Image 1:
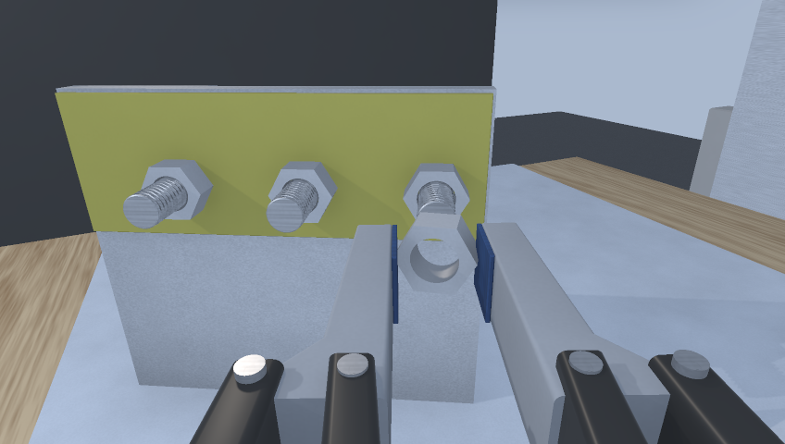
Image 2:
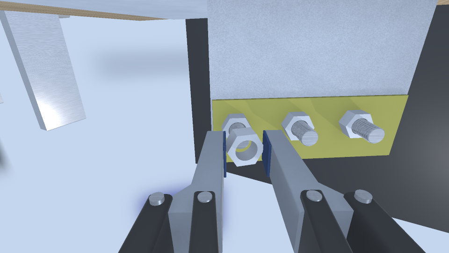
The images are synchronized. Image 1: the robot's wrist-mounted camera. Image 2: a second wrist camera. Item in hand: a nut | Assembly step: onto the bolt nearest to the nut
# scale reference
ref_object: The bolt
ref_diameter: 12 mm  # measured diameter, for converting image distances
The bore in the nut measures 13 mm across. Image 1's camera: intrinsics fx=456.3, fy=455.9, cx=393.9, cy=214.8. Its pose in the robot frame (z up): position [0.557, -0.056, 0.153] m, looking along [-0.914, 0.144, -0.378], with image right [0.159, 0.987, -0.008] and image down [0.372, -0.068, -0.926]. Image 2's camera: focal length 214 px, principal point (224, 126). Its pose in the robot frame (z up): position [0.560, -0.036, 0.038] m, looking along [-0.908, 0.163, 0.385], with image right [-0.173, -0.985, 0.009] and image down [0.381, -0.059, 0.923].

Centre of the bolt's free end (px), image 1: (436, 219)
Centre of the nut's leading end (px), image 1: (440, 244)
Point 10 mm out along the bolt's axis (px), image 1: (436, 233)
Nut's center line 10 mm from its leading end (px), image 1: (434, 260)
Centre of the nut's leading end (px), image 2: (241, 142)
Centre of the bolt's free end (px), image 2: (240, 141)
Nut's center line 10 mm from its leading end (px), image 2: (246, 150)
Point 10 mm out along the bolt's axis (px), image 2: (243, 148)
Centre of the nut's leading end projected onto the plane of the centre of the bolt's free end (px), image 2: (239, 136)
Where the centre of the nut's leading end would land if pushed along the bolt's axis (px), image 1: (439, 231)

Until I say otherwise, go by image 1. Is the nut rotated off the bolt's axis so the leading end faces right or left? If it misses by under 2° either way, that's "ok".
Right

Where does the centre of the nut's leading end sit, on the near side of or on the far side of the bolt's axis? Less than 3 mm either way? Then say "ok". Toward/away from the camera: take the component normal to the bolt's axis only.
Far side

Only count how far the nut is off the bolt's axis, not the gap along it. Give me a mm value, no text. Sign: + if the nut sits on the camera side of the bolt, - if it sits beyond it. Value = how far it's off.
-3.9

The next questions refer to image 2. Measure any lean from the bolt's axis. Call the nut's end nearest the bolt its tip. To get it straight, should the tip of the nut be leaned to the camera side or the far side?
Lean it 3.0° to the far side.

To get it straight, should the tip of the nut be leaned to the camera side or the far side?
Lean it 3.0° to the far side.
